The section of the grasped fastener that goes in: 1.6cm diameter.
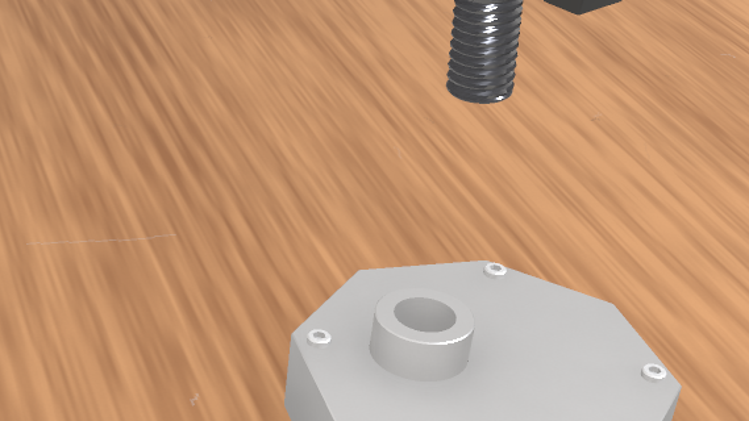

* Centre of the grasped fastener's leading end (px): (479, 90)
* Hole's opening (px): (425, 314)
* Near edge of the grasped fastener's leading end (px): (477, 103)
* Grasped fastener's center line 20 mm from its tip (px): (487, 8)
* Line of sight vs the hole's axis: 57.6 degrees
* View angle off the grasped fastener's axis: 65.6 degrees
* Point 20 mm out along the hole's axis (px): (435, 251)
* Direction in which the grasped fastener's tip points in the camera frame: [-0.03, 0.82, 0.58]
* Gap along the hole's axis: 7.3 cm
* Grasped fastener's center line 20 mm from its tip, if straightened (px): (493, 8)
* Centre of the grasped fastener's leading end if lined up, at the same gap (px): (467, 63)
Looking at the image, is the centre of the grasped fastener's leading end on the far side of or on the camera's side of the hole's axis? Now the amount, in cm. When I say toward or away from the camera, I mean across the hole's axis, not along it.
Camera's side, 1.5 cm
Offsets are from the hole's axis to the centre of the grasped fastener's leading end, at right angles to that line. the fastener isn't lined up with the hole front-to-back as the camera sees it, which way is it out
forward, toward the camera
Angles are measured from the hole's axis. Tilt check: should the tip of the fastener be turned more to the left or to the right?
left
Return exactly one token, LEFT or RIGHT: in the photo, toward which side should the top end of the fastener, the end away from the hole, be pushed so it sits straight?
RIGHT
